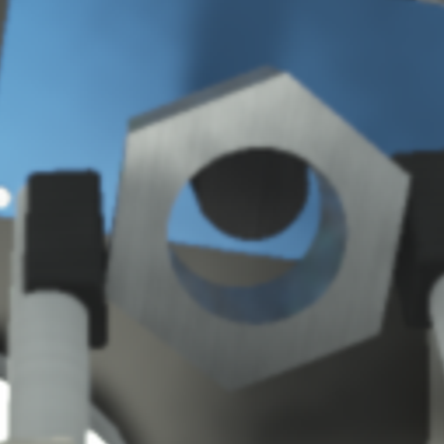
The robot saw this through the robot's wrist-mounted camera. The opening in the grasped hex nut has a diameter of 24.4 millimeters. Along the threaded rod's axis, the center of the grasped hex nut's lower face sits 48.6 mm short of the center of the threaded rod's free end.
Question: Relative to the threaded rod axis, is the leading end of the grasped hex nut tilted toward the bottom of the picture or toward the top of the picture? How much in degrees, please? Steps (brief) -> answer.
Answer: Leading end at (241, 209)
20 mm back along its center line: (257, 236)
If it were straight, that would be at (257, 236)
The difference has a component of 0.0 px toward the bottom of the picture
At about 7.29 px/mm, that's 0.0 / 7.29 = 0.0 mm
Its rear end leans asin(0.0 / 20) = 0° that way
Answer: 0°

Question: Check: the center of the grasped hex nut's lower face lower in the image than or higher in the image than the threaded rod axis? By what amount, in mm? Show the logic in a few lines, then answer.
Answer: Leading end at (241, 209), threaded rod at (253, 185)
Gap along the axis ≈ 48.6 mm
Pushed straight on, it lands at (214, 164)
Its miss has a component of 20.4 px toward the top of the picture
Scale that way ≈ 5.03 px/mm
Offset = 20.4 / 5.03 = 4.1 mm
Answer: Higher, 4.1 mm

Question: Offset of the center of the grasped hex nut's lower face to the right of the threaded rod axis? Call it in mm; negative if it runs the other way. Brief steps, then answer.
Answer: Leading end at (241, 209), threaded rod at (253, 185)
Gap along the axis ≈ 48.6 mm
Pushed straight on, it lands at (214, 164)
Its miss has a component of 39.2 px to the left
Scale that way ≈ 5.05 px/mm
Offset = 39.2 / 5.05 = 7.8 mm
Answer: -7.8
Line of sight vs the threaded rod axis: 12°
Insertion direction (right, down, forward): [0.01, -0.12, 0.99]
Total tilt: 0°
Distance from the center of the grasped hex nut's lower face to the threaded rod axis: 8.8 mm
